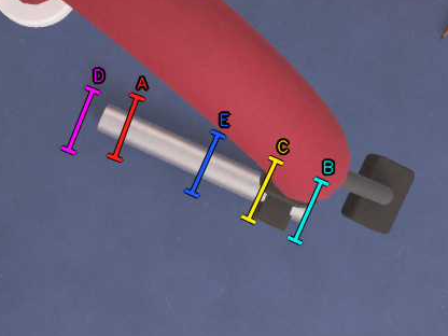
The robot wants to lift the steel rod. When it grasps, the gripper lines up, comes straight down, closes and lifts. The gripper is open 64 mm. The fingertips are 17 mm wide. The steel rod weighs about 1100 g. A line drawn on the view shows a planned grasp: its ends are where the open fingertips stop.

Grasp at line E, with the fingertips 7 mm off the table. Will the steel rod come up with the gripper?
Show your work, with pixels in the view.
Open fingertips: (191, 193) and (218, 134)
Way in: clear.
The fingers overlap it by 22 mm from their tips.
Width at the pads: 28 mm
Once gripped, the pads press on it head-on.
Weight: about 1100 g
Center of mass: (204, 163), 1 mm horizontally from the middle of where it's gripped
The pads can hold that.
Answer: Yes.
